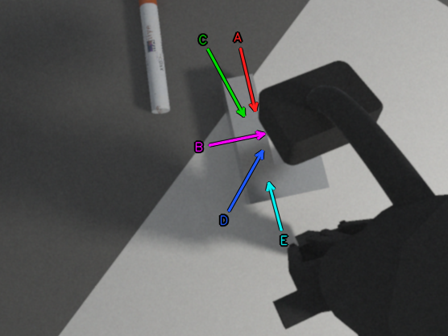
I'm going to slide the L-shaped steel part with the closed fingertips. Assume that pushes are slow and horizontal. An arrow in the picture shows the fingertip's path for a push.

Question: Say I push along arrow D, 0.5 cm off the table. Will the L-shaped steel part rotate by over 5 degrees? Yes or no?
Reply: Yes
